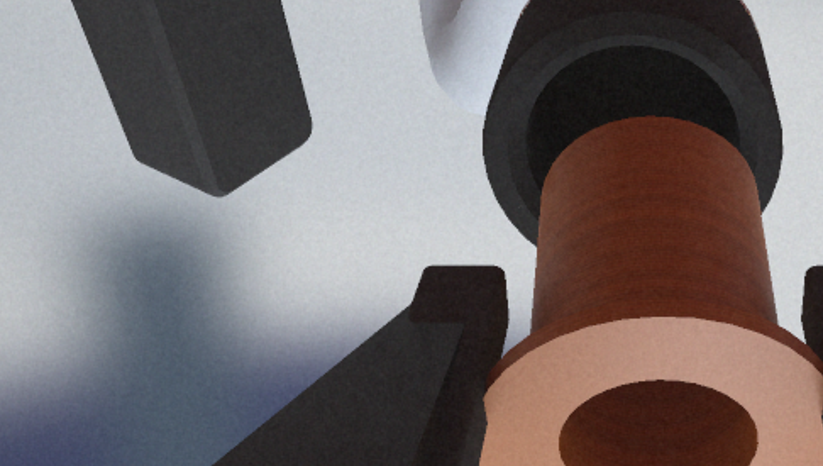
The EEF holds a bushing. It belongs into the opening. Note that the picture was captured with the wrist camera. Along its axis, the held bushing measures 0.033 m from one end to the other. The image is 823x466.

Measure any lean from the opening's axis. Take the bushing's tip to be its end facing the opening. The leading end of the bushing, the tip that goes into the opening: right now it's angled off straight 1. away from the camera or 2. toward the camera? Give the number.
2
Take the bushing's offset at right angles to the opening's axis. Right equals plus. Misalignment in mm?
2.2 mm
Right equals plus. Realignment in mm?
-2.2 mm
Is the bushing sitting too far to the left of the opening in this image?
No
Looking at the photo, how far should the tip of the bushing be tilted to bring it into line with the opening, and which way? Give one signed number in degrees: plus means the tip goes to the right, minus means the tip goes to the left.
1.9°
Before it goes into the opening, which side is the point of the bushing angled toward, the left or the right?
It's angled toward the left.
